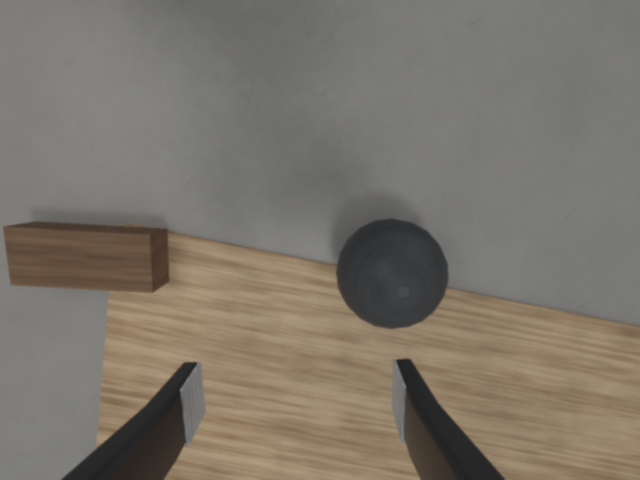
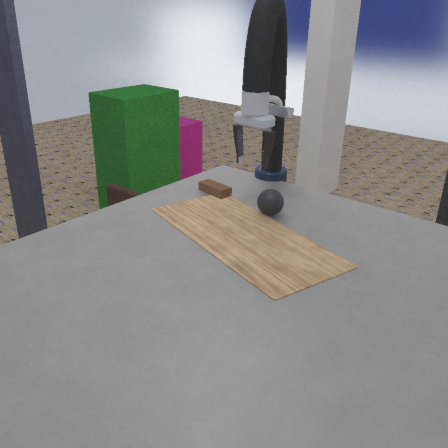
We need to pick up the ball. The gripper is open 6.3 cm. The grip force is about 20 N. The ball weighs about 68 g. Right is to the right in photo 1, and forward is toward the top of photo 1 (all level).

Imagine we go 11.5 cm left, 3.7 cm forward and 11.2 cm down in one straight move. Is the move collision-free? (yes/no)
no
